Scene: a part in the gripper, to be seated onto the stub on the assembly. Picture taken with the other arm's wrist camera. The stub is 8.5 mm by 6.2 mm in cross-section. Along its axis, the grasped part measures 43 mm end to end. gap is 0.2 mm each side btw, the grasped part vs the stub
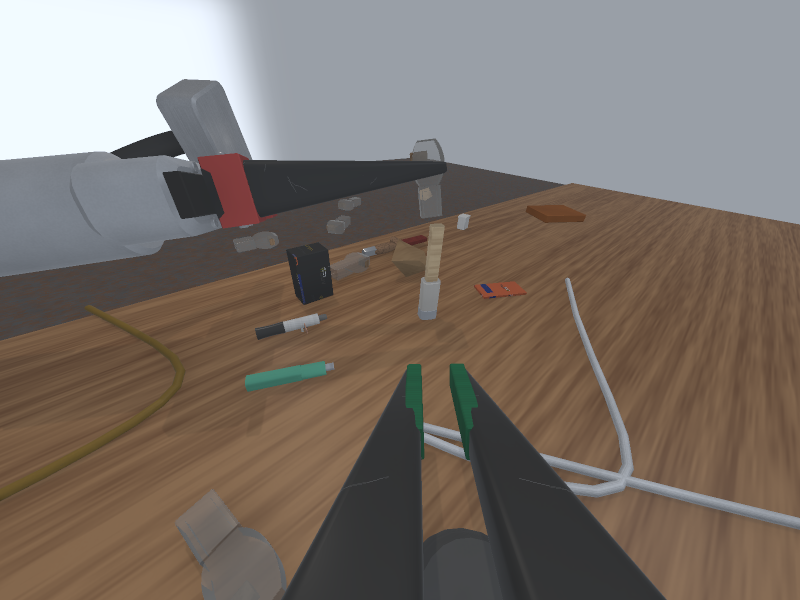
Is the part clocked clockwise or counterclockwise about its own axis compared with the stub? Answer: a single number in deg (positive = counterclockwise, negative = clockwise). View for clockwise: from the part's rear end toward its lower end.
-11.1
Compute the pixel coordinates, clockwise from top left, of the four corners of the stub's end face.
(429, 223), (441, 223), (445, 226), (432, 227)
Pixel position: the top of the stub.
(437, 225)
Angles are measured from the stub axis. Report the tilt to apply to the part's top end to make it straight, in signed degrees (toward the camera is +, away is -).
+10.5°
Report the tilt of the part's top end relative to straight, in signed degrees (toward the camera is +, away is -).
-10.5°
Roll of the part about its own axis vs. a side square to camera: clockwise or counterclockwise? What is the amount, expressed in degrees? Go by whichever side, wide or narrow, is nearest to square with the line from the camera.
Counterclockwise, 7.6°
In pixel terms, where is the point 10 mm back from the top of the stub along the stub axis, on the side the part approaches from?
(439, 209)
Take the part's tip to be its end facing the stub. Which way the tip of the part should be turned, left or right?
It should be turned to the left.
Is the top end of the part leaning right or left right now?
Left
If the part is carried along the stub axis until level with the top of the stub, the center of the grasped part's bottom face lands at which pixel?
(430, 222)
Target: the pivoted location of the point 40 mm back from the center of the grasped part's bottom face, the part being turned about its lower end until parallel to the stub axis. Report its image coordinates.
(438, 145)
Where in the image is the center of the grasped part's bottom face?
(431, 216)
